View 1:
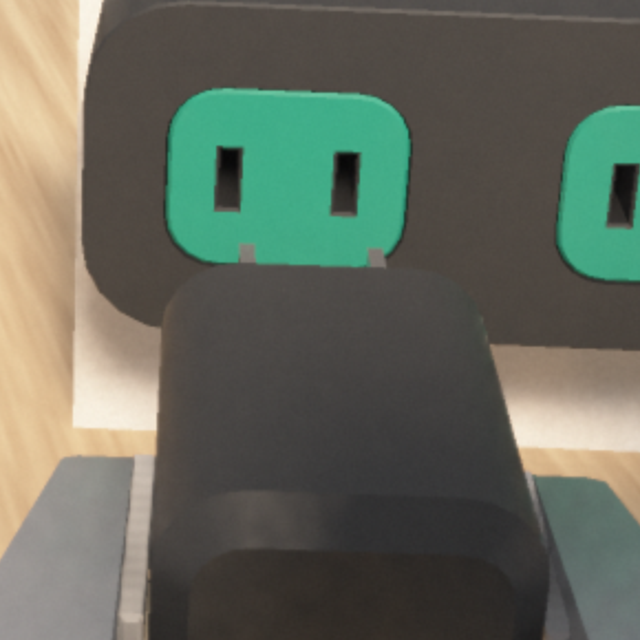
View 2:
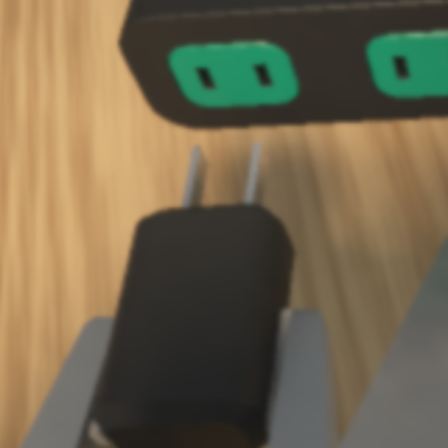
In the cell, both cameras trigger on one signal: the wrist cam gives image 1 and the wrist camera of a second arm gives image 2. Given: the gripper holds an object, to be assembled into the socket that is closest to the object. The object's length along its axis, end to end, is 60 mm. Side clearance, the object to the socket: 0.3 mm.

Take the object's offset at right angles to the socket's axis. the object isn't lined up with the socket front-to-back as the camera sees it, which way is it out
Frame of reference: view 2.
back, away from the camera

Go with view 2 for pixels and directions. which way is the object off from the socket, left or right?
right

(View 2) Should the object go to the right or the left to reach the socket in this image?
The left

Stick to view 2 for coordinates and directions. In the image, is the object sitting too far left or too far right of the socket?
Right
